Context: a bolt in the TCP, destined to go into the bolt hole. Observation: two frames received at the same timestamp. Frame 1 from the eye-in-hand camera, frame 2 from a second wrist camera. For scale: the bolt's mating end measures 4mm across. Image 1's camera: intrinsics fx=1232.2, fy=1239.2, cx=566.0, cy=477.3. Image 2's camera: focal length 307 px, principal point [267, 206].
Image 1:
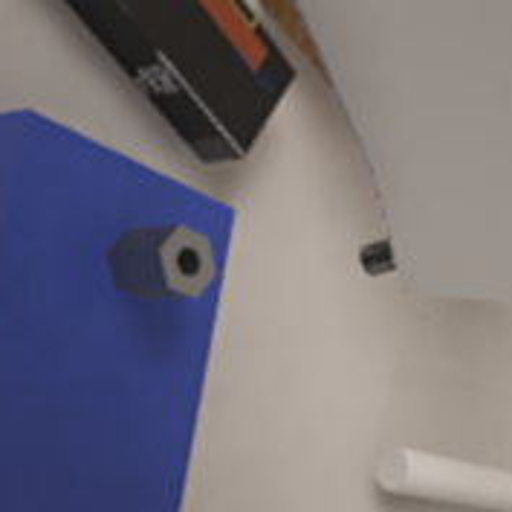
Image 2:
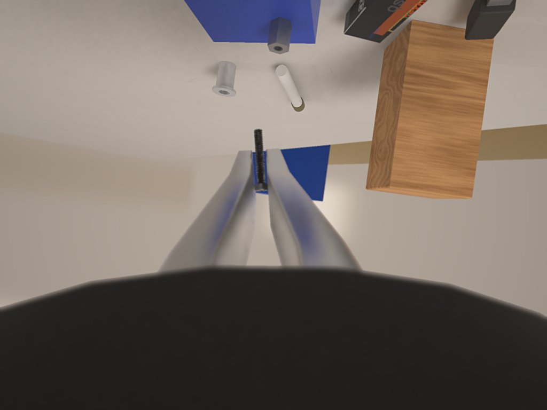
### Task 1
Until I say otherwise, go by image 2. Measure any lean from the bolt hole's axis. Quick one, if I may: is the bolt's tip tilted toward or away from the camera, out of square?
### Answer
Away
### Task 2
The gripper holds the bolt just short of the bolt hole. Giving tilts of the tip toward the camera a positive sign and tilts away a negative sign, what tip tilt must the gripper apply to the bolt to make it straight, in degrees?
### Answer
+2°
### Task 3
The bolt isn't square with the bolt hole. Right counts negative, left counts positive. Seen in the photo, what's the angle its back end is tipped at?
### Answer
-11°
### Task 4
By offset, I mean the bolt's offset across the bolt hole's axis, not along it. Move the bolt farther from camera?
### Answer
Yes
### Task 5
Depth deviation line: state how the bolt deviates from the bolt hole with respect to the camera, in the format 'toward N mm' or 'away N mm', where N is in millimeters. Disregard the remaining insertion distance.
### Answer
toward 4.7 mm
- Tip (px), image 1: [368, 260]
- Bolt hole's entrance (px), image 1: [188, 262]
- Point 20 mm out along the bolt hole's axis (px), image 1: [291, 257]
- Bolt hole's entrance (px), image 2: [278, 48]
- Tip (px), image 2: [258, 129]
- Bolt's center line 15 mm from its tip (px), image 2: [260, 163]
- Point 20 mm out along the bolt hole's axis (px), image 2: [272, 92]
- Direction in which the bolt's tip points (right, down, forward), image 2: [-0.06, -1.00, 0.02]
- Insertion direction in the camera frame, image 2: [0.13, -0.99, -0.01]
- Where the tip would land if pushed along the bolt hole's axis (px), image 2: [269, 41]
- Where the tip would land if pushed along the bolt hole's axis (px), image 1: [153, 269]
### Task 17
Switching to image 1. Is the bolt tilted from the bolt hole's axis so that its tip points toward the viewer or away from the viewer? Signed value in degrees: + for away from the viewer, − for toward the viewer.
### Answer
-4
